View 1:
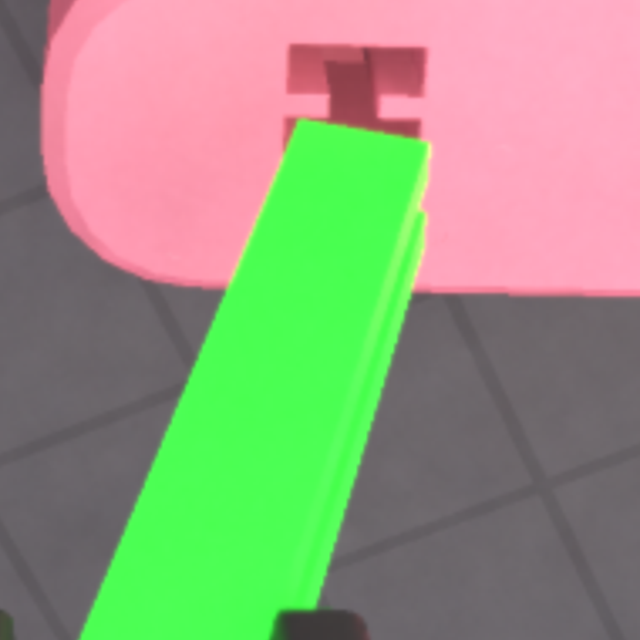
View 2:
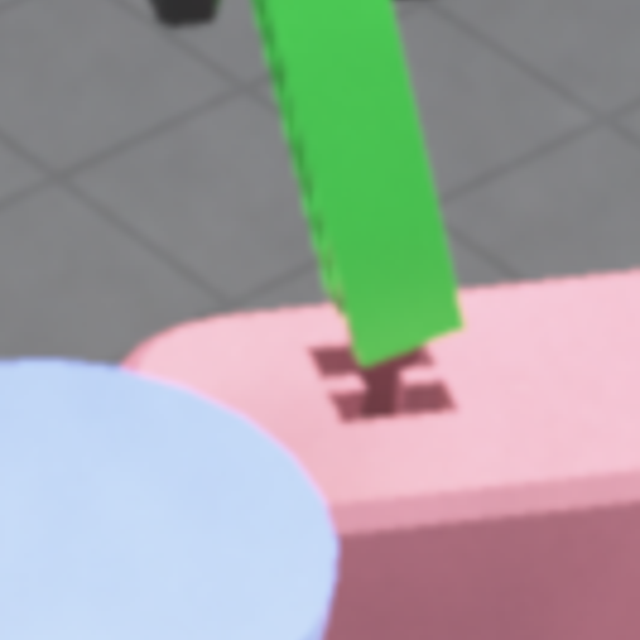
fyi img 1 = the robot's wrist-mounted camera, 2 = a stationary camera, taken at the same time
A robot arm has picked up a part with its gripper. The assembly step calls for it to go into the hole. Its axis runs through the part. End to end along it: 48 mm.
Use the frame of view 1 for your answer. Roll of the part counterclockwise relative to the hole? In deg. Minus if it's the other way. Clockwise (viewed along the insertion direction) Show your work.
Across its tip, its midline runs from (307, 168) to (420, 189)
Matched to the hole, that would run from (307, 167) to (420, 190)
So it's rolled about 2° counterclockwise
So: +2
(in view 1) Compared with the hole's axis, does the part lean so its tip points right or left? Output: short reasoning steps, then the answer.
Tip at (363, 178)
30 mm back along its center line: (213, 596)
If it were straight, that would be at (438, 555)
The difference has a component of 232.3 px left
At about 23.21 px/mm, that's 232.3 / 23.21 = 10.0 mm
Its rear end leans asin(10.0 / 30) = 19° that way, so its tip points right
So: Right
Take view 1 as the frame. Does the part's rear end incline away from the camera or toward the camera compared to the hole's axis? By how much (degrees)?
3 deg away
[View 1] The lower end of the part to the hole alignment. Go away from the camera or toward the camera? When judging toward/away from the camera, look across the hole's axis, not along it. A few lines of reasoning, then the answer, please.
View 1: tip at (363, 178), hole at (353, 108)
View 2: tip at (396, 313), hole at (382, 378)
Let g be the gap along the axis, d the offset away from view 1's camera, and s the offset to the right in view 1
s ≈ -0.3 mm
In view 1 it looks 3.9 mm out along the axis: 0.5 g + 0.87 d = 3.9
In view 2 it looks 4.5 mm out along the axis: 0.78 g - 0.51 d + 0.37 s = 4.5
Solving: g = 6.4 mm, d = 0.8 mm
So: Toward
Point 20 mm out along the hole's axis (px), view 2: (417, 145)
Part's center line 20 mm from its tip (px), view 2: (349, 123)
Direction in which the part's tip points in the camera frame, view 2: [0.32, 0.60, 0.73]
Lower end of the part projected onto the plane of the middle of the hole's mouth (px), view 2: (385, 386)
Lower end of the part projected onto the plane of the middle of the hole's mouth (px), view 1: (352, 121)
